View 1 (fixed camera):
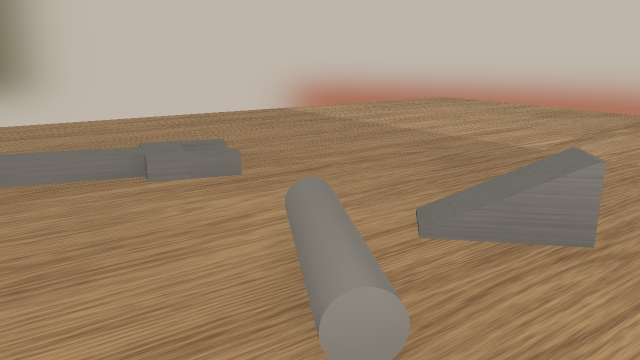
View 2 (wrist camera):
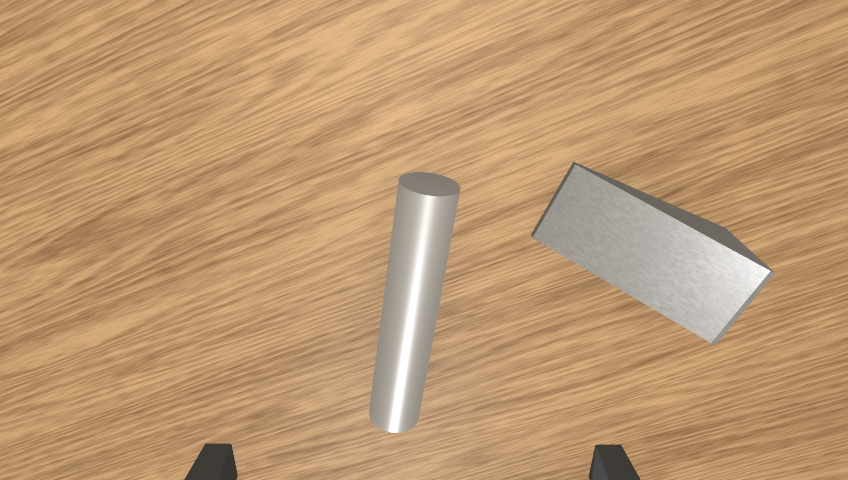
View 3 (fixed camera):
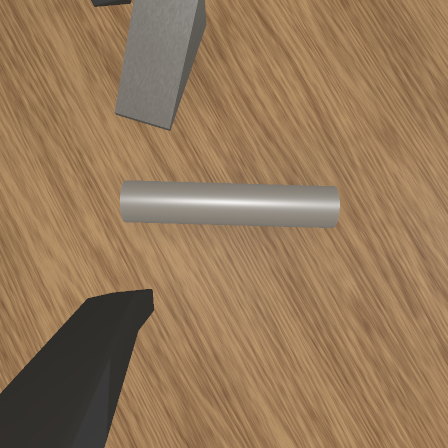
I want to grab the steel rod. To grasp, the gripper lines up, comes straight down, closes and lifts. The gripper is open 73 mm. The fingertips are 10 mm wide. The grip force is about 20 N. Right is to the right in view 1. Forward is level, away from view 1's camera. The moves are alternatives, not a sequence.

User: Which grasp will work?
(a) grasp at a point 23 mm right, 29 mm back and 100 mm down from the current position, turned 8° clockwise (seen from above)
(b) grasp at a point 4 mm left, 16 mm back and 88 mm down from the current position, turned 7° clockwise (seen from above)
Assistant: (a)

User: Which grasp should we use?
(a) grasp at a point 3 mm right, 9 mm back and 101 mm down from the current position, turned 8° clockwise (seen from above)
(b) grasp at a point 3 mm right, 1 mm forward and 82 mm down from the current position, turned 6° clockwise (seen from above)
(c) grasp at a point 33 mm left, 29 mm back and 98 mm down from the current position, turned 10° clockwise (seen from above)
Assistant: (a)

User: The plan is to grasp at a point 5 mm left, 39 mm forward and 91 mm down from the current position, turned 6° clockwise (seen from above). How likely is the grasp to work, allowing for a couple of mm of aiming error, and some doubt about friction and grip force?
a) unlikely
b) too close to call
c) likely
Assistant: a

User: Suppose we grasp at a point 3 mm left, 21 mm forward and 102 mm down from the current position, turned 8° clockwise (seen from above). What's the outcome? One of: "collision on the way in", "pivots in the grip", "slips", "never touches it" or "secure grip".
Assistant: secure grip
